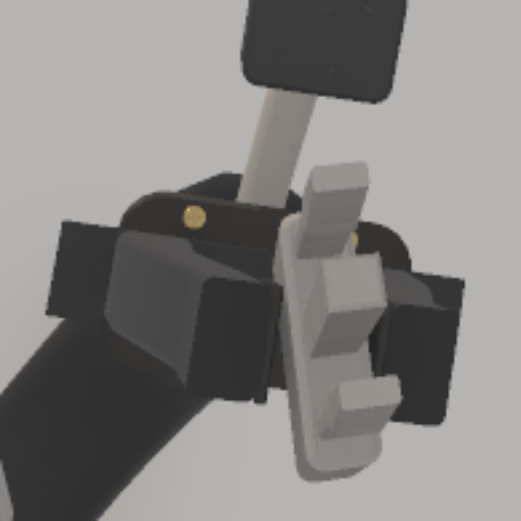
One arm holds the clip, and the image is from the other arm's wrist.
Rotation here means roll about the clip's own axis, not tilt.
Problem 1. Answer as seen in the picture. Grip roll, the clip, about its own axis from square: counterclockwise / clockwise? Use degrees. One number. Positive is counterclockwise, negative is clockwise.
14

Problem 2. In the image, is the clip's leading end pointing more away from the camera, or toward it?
Toward

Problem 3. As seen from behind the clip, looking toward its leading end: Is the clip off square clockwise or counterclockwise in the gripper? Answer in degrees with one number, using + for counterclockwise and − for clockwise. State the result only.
-14

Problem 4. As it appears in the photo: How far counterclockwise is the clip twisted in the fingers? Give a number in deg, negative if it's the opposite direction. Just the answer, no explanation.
14

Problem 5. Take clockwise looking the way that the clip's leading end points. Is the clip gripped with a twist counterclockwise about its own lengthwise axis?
No
